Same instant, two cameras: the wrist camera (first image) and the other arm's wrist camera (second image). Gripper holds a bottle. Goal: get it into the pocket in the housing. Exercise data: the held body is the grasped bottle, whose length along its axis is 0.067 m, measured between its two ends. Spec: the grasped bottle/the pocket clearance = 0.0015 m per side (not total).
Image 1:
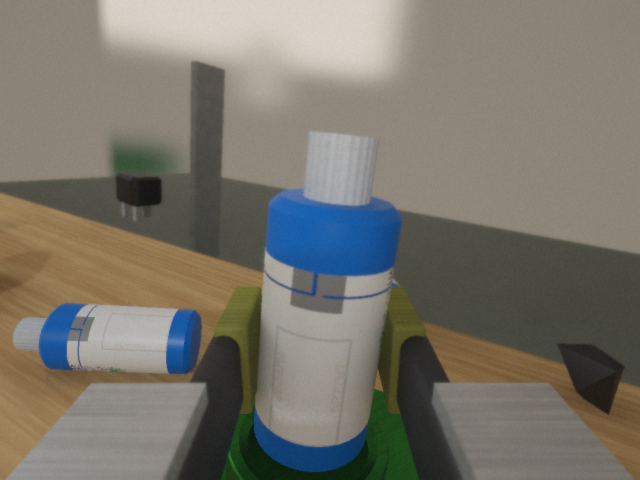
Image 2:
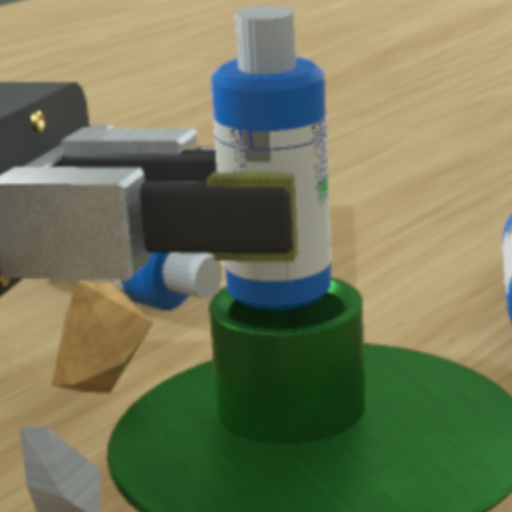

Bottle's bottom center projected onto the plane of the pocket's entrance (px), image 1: (308, 438)
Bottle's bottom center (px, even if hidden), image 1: (309, 430)
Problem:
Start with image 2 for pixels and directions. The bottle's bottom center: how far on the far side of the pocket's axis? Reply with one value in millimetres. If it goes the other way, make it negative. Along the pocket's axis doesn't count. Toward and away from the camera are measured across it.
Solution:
0.4
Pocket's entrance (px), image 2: (286, 301)
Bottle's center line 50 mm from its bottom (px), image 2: (268, 89)
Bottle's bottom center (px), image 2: (279, 291)
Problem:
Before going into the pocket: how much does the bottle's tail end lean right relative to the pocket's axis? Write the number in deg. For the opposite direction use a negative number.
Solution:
0
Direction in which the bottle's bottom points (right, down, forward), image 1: [-0.10, 0.96, 0.27]
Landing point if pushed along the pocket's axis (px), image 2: (280, 300)
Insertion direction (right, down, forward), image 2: [0.01, 0.86, 0.50]
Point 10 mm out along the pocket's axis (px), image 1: (313, 398)
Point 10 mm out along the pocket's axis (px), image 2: (284, 263)
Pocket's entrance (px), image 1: (309, 433)
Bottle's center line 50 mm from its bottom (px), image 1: (333, 223)
